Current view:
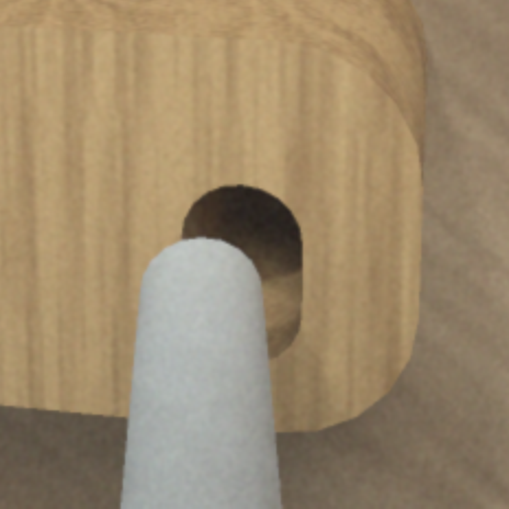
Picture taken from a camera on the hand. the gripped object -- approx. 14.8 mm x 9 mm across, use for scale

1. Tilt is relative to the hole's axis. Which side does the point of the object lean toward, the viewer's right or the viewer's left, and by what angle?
The viewer's left, 9°
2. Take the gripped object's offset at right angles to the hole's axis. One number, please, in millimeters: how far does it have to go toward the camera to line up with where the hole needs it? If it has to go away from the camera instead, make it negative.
+0.7 mm
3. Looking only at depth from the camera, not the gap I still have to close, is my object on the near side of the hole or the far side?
It's on the far side.
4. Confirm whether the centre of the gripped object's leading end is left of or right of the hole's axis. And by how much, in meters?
left, 0.0018 m
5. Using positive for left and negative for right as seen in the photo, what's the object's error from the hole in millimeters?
+1.8 mm
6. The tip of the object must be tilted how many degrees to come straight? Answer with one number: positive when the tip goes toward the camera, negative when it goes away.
+3°
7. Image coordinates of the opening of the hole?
(241, 275)
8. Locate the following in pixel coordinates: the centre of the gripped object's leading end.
(201, 326)
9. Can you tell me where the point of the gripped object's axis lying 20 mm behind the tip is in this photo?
(201, 497)
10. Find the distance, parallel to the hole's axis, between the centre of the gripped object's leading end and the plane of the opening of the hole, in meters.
0.0079 m
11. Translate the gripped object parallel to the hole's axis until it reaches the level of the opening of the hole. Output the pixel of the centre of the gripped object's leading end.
(217, 276)
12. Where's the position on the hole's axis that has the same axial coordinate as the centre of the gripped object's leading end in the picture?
(226, 326)
